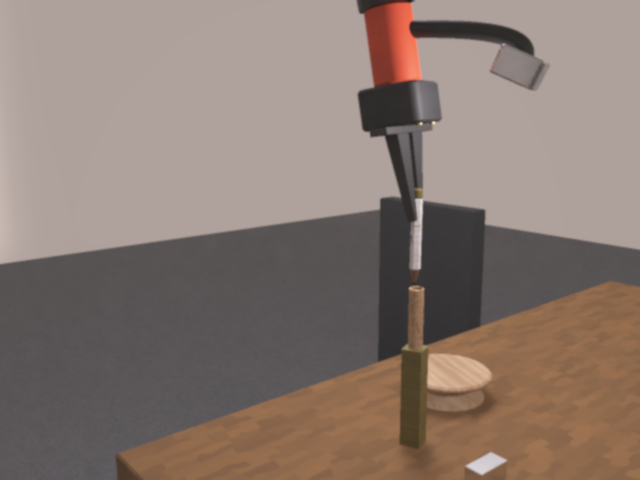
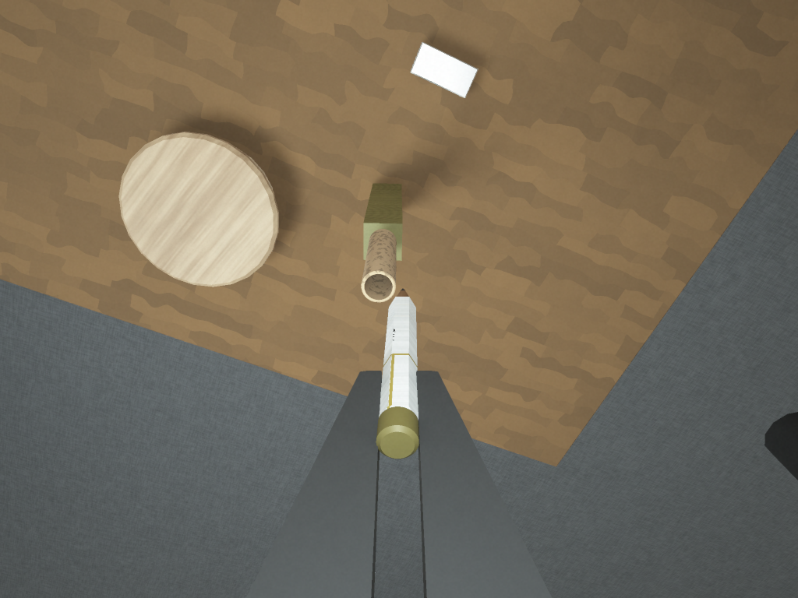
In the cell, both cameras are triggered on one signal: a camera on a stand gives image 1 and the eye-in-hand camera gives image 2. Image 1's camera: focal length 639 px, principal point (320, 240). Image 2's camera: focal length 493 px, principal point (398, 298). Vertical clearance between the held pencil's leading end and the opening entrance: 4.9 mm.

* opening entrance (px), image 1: (416, 288)
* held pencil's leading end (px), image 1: (414, 285)
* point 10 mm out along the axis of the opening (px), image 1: (416, 277)
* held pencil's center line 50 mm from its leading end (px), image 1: (416, 230)
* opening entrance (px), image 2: (378, 287)
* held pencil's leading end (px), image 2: (403, 289)
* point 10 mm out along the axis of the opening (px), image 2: (377, 297)
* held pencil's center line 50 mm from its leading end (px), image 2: (400, 358)
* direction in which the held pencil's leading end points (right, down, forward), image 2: [0.02, -0.41, 0.91]
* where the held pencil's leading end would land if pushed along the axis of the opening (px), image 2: (402, 284)
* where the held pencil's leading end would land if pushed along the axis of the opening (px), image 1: (414, 291)
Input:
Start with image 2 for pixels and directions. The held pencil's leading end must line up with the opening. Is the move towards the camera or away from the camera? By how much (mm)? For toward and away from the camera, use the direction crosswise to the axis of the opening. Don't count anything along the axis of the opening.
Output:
away, 2 mm
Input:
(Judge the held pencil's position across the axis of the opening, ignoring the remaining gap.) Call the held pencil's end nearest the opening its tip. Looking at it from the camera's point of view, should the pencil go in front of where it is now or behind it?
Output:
behind
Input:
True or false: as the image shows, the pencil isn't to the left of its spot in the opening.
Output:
True
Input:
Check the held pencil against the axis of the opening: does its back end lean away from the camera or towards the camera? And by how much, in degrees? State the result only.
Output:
0°
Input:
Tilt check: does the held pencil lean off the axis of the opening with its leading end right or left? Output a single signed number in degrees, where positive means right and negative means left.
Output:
1
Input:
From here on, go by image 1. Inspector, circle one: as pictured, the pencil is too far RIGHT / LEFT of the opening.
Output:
Left
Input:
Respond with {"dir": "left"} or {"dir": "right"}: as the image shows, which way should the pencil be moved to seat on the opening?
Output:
{"dir": "right"}
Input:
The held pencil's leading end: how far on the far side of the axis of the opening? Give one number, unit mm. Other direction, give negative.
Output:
-9
